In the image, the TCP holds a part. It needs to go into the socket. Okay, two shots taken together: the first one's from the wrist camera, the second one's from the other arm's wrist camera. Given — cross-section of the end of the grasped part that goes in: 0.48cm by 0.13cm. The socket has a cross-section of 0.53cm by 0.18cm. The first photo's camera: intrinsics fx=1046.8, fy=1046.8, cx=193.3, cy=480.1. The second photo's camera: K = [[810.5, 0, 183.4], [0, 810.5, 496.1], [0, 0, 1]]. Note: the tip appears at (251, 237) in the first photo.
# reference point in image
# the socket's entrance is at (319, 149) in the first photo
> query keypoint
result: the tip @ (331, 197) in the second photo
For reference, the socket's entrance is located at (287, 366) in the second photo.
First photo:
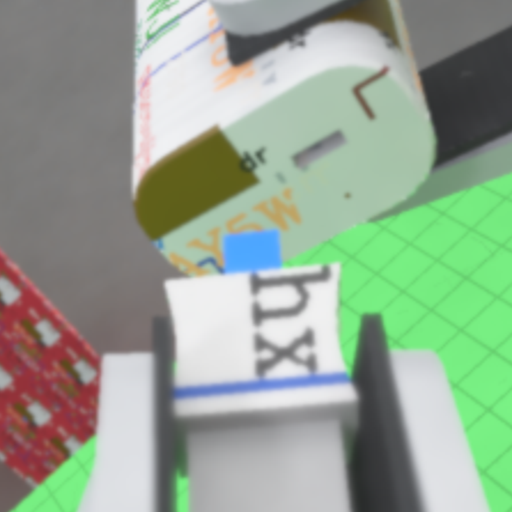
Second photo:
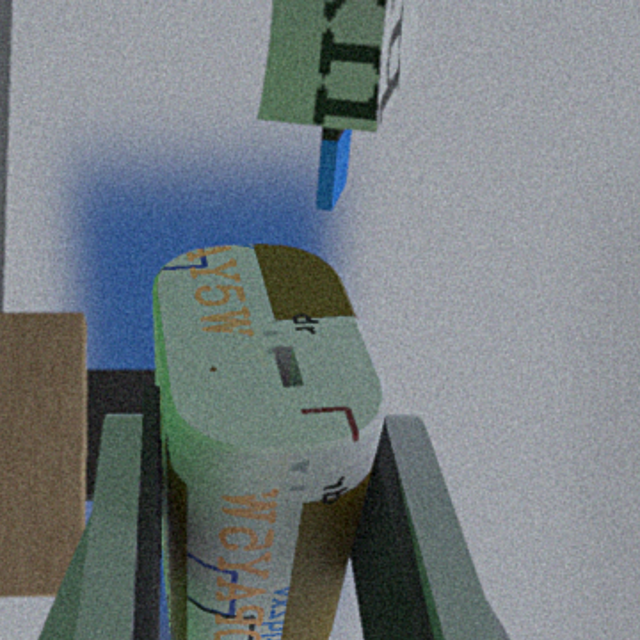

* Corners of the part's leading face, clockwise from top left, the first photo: (223, 235), (278, 229), (279, 240), (224, 245)
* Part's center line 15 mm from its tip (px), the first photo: (259, 369)
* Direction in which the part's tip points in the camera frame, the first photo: [-0.01, -0.83, 0.56]
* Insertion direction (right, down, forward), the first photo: [-0.02, -0.80, 0.60]
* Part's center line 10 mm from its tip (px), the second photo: (343, 59)
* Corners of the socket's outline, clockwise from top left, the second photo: (272, 347), (292, 345), (304, 386), (283, 387)
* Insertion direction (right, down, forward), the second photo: [0.00, 0.66, 0.75]
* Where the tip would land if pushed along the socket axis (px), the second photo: (313, 320)
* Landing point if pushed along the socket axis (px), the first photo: (244, 155)
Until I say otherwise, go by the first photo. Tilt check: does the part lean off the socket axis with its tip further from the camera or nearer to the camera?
Nearer
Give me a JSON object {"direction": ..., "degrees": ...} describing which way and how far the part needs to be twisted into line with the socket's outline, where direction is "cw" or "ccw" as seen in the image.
{"direction": "ccw", "degrees": 27}
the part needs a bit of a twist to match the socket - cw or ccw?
ccw
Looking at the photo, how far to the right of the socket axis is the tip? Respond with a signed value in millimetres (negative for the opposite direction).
-7.0
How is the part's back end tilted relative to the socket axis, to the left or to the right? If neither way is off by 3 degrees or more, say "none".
none
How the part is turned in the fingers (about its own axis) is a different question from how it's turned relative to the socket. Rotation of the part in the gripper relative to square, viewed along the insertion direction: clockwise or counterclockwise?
Counterclockwise
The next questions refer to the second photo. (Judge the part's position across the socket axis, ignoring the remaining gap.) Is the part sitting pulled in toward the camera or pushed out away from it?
Pushed out away from the camera, 6.8 mm.
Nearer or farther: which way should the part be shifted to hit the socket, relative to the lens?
Nearer
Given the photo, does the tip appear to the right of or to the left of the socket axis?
Right
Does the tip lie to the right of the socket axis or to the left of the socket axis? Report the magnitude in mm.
1.7 mm right
